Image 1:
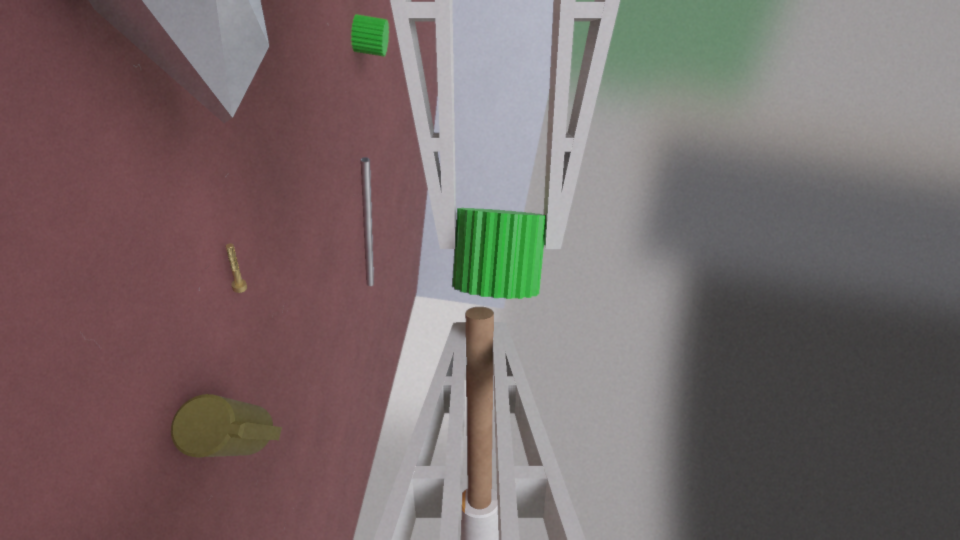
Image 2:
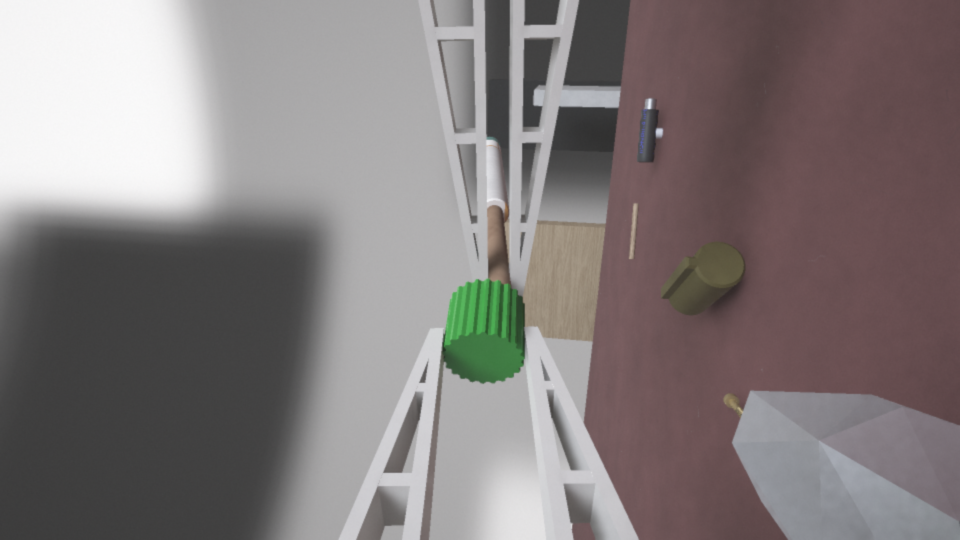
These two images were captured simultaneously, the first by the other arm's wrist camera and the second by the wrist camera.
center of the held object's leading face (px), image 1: (495, 289)
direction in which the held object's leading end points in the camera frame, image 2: [0.07, -0.68, 0.73]
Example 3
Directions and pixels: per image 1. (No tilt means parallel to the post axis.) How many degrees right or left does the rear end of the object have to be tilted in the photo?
4° left.
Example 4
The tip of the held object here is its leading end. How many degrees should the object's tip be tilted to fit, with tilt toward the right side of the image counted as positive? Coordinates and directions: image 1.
4°
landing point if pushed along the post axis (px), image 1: (495, 313)
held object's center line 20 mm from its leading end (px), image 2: (483, 356)
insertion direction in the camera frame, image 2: [0.00, -0.49, 0.87]
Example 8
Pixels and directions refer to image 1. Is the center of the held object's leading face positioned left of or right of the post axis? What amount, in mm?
right, 4 mm
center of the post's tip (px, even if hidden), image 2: (500, 294)
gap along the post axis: 7 mm
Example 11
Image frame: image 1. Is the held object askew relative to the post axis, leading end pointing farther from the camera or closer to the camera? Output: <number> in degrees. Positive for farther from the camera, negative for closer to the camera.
-14
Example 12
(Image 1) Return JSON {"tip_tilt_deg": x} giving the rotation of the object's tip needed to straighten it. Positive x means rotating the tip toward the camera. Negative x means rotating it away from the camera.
{"tip_tilt_deg": -14}
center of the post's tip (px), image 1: (479, 312)
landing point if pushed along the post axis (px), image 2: (486, 293)
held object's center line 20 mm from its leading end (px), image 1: (501, 215)
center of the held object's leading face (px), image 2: (487, 305)
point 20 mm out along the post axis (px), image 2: (502, 329)
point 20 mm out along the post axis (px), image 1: (479, 245)
